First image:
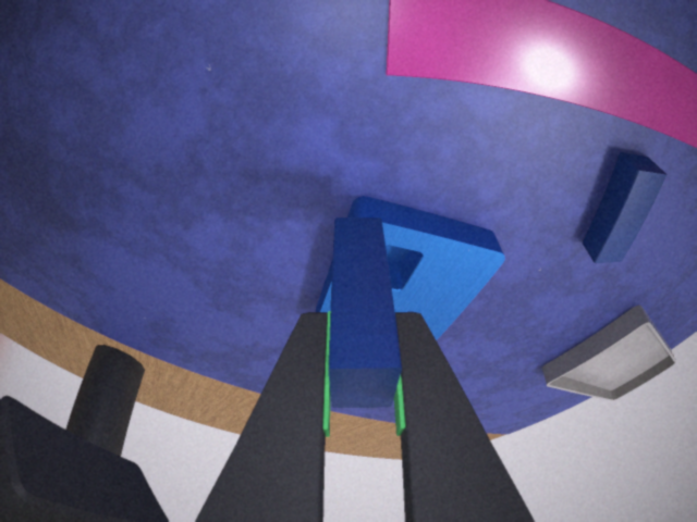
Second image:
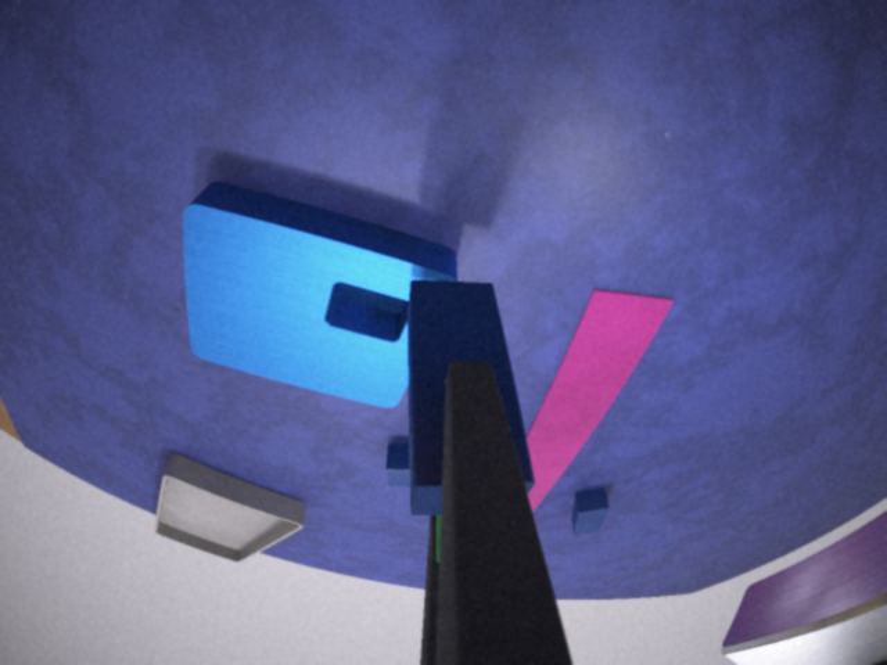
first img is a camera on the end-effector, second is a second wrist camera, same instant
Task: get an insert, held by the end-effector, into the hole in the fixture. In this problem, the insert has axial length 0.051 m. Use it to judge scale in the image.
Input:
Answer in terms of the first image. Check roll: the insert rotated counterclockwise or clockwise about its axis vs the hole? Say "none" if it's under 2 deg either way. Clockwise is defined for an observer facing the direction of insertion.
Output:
Counterclockwise
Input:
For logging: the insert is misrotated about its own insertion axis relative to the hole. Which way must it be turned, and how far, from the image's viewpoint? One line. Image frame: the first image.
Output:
clockwise 15.5 degrees
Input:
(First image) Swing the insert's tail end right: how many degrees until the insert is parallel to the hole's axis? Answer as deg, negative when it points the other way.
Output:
-1.4
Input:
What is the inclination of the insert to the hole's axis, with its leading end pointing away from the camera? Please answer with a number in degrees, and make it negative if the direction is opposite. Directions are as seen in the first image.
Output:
3.6
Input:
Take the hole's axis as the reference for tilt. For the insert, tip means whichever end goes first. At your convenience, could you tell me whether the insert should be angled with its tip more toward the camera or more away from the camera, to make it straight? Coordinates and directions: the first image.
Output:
Toward
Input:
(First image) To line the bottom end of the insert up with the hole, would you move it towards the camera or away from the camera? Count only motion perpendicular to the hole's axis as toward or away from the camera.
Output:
Away
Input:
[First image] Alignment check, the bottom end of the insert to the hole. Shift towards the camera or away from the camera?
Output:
Away
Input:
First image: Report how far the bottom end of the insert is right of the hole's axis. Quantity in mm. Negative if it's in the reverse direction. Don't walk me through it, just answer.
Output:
-12
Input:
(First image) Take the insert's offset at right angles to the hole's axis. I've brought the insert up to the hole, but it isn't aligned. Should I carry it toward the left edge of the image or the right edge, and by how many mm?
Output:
The right edge, 12 mm
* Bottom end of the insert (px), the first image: (357, 243)
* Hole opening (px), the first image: (392, 269)
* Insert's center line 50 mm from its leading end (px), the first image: (363, 387)
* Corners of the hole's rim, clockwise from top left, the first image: (381, 243), (424, 253), (401, 291), (362, 283)
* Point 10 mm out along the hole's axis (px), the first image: (394, 289)
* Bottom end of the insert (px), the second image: (449, 303)
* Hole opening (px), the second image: (367, 314)
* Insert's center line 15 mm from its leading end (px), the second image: (454, 348)
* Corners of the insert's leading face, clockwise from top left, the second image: (410, 279), (493, 282), (483, 325), (407, 323)
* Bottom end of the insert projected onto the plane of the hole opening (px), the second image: (448, 281)
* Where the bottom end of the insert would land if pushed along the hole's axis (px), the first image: (357, 225)
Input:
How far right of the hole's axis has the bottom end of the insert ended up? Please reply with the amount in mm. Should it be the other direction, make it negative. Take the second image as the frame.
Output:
21
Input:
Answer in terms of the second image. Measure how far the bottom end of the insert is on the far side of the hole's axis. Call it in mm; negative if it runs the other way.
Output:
-15
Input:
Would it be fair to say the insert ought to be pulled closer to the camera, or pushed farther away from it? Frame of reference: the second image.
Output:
pushed
